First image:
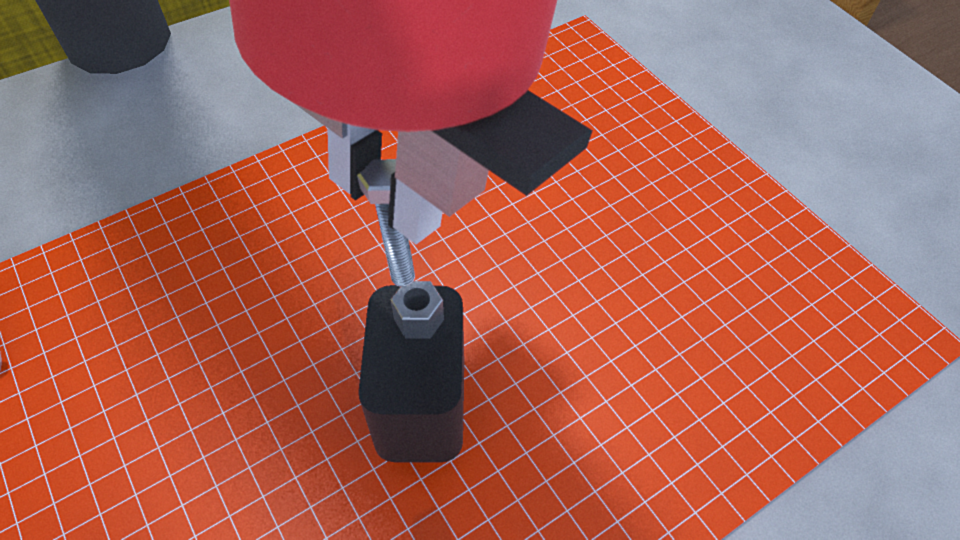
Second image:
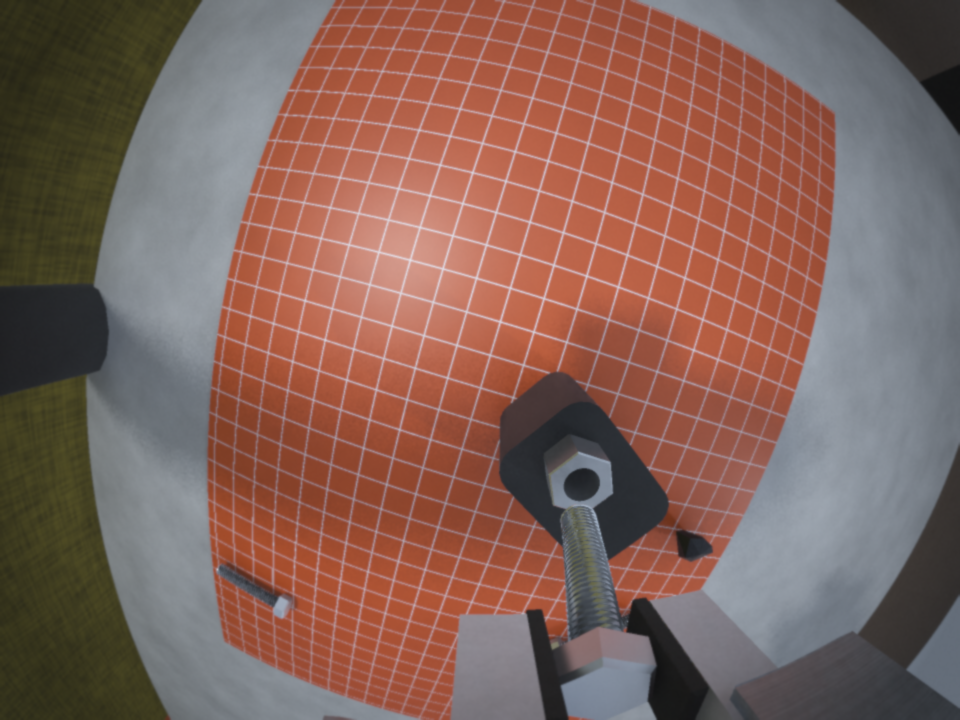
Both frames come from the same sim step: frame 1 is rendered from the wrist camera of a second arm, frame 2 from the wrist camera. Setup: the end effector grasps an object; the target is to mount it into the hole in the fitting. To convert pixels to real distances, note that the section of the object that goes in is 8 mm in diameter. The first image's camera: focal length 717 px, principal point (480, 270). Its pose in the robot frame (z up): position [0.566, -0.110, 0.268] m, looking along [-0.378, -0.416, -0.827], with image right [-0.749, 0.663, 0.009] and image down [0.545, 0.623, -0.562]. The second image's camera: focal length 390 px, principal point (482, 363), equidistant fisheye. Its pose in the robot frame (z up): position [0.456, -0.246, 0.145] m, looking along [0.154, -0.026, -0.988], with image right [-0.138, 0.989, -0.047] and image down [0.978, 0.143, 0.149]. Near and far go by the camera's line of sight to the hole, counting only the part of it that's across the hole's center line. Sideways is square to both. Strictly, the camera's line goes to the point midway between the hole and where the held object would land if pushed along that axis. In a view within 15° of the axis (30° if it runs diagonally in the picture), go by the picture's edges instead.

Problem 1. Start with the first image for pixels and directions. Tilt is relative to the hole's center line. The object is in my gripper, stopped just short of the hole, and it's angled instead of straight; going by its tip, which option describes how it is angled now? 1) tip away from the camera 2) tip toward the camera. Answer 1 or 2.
2

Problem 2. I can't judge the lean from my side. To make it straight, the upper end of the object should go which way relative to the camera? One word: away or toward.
toward

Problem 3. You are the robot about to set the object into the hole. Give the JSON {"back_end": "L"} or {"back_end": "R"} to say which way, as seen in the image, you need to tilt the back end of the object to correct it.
{"back_end": "R"}

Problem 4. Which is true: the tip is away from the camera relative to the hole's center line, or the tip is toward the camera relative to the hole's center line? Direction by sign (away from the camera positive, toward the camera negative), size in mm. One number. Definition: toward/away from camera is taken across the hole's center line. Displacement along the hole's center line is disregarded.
1

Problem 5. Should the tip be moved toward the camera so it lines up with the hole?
yes

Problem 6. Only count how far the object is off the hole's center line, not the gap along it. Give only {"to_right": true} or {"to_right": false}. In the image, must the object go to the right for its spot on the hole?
{"to_right": true}
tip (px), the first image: (403, 277)
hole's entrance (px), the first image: (416, 299)
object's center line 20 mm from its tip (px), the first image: (395, 236)
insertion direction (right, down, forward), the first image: [-0.01, 0.56, 0.83]
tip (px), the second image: (578, 518)
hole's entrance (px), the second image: (581, 485)
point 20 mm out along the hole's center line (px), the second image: (600, 528)
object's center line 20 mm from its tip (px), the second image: (587, 573)
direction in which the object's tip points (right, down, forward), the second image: [0.14, -0.11, 0.98]
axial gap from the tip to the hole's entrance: 13 mm
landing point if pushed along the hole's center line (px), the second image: (569, 492)
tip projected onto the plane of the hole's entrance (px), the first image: (406, 298)
